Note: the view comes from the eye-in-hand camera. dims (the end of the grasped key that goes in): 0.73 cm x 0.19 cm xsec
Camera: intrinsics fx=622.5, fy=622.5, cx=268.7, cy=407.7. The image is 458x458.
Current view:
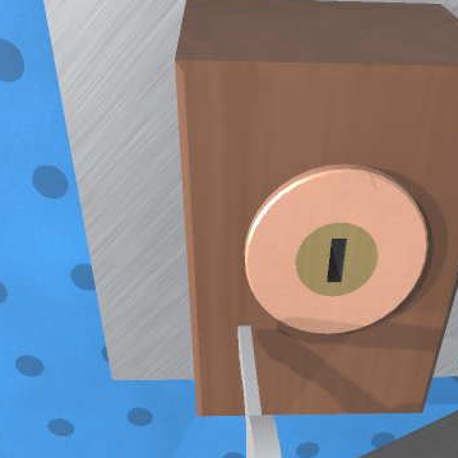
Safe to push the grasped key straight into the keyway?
Not yet. Tilt the grasped key's tail end 2.1 degrees to the left, pivoting on its tip. Move the grasped key 17.0 mm to the right and 10.2 mm nearer to the camera. Then guide it straight in.
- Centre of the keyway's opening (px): [336, 261]
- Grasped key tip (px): [243, 332]
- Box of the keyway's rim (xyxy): [326, 238, 347, 282]
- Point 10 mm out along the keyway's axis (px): [345, 295]
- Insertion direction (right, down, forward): [-0.06, -0.68, 0.73]
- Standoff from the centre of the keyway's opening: 1.3 mm
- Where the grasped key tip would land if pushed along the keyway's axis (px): [243, 328]
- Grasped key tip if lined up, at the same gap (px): [337, 265]
